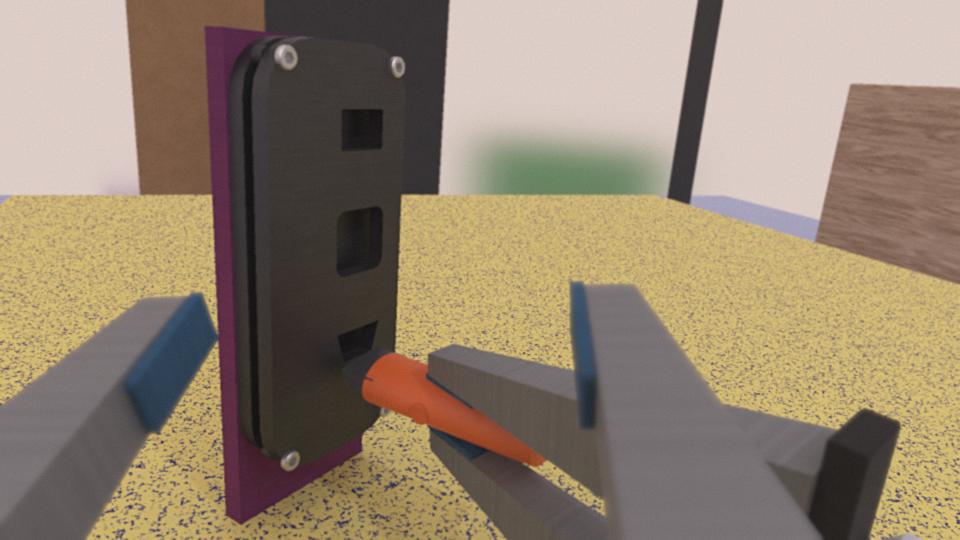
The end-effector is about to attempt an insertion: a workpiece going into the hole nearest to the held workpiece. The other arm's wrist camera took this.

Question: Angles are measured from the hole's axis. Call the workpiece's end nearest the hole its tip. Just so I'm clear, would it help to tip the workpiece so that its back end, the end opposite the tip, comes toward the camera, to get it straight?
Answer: Yes

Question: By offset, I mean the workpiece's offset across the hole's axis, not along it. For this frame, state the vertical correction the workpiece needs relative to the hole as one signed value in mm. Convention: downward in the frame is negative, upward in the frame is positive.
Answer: +8 mm

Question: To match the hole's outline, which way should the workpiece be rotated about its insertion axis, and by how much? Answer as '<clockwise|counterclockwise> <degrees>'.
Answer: clockwise 7
